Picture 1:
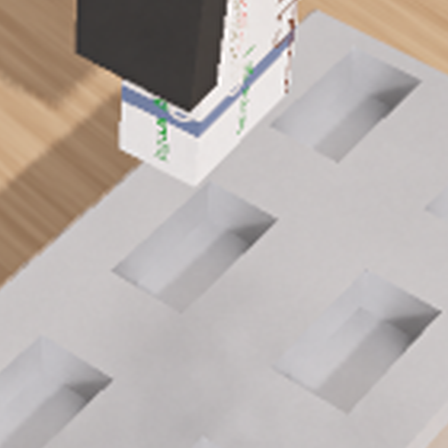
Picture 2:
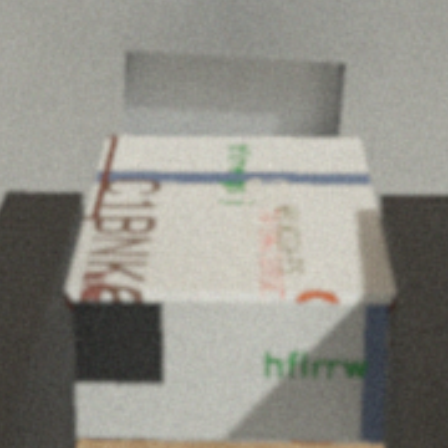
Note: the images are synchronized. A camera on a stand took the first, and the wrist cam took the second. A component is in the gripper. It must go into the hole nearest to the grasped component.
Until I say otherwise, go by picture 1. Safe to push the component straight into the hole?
Not yet. Twist the component 3.3° clockwise, as seen from its rear end. Then guide it straight in.
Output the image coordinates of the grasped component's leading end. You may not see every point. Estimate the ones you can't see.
(205, 122)
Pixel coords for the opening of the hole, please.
(195, 245)
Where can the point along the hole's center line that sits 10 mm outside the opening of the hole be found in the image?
(198, 203)
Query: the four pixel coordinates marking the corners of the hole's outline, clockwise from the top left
(110, 270), (209, 180), (279, 219), (181, 313)
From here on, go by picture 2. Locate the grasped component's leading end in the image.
(233, 196)
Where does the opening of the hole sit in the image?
(231, 113)
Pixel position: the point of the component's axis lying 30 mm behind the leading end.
(230, 325)
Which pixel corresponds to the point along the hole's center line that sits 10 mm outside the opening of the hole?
(231, 140)
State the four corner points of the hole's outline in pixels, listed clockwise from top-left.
(125, 50), (346, 63), (335, 175), (121, 161)
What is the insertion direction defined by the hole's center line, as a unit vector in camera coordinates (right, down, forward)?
[0.04, -0.32, 0.95]
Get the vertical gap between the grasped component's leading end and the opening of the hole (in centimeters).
2.86 cm
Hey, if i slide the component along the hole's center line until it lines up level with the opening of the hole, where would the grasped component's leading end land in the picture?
(233, 111)
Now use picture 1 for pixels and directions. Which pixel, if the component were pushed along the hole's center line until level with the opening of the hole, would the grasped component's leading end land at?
(196, 246)
